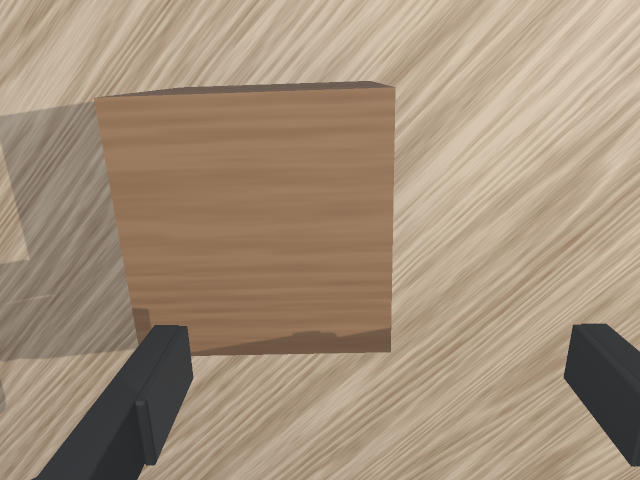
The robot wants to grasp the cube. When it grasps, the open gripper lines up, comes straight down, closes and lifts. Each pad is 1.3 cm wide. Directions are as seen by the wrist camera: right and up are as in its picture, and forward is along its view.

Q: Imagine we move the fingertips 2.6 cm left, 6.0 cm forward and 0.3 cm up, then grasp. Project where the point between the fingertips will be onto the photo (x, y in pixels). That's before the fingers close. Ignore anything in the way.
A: (279, 302)

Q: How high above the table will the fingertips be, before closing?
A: 1.7 cm

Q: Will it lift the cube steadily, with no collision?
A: No

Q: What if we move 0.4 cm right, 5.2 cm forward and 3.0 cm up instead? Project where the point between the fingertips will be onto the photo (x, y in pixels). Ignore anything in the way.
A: (371, 222)

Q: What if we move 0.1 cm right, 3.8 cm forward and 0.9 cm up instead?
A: (363, 290)
